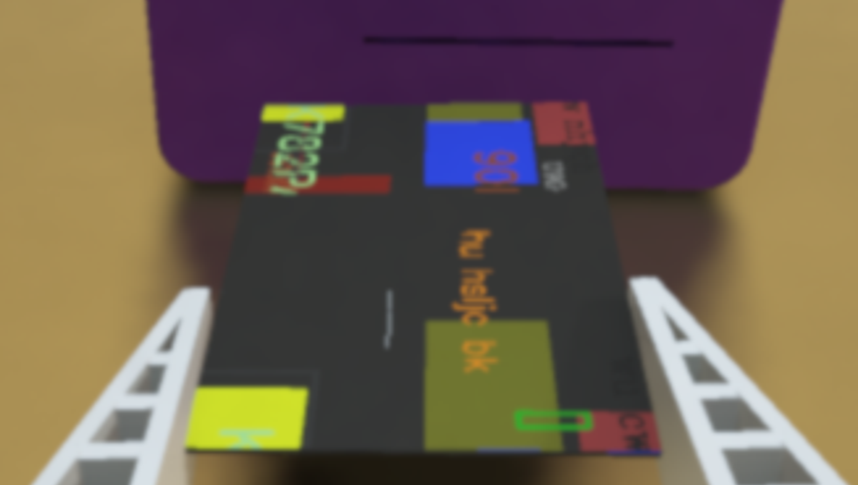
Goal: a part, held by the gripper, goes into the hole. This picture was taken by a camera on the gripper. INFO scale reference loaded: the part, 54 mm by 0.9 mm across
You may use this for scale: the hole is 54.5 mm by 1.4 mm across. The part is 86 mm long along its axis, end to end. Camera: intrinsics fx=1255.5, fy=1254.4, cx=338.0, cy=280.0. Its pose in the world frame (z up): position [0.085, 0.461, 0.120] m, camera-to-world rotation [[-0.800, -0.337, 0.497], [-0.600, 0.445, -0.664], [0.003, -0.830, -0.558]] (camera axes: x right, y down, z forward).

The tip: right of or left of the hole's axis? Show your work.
Tip at (424, 106), hole at (518, 41)
Gap along the axis ≈ 15.1 mm
Pushed straight in, it lands at (421, 69)
Its miss has a component of 99.5 px left
Scale that way ≈ 5.68 px/mm
Offset = 99.5 / 5.68 = 17.5 mm
=> left
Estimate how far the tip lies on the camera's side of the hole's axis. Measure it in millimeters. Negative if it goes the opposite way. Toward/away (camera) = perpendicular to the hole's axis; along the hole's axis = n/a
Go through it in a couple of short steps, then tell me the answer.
Tip at (424, 106), hole at (518, 41)
Gap along the axis ≈ 15.1 mm
Pushed straight in, it lands at (421, 69)
Its miss has a component of 11.1 px away from the camera
Scale that way ≈ 5.2 px/mm
Offset = 11.1 / 5.2 = 2.1 mm
=> -2.1
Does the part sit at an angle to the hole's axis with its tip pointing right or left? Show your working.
Tip at (424, 106)
50 mm back along its center line: (421, 273)
If it were straight, that would be at (434, 269)
The difference has a component of 13.7 px left
At about 7.35 px/mm, that's 13.7 / 7.35 = 1.9 mm
Its rear end leans asin(1.9 / 50) = 2° that way, so its tip points right
=> right
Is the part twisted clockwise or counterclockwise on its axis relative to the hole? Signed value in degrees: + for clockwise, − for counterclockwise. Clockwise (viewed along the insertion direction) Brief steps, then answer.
Across its tip, its midline runs from (273, 108) to (577, 104)
Matched to the hole, that would run from (273, 101) to (576, 111)
So it's rolled about 3° counterclockwise
=> -3
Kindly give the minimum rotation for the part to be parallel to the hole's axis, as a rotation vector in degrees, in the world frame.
[1, 0, 2]
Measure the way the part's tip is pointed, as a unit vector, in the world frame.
[0.55, -0.84, 0.01]
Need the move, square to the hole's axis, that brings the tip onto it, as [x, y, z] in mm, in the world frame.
[-13.7, -9.7, 5.4]
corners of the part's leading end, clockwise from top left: (273, 106), (577, 101), (577, 106), (273, 110)
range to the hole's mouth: 22.7 cm
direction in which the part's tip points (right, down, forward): [0.06, -0.57, 0.82]
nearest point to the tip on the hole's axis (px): (526, 78)
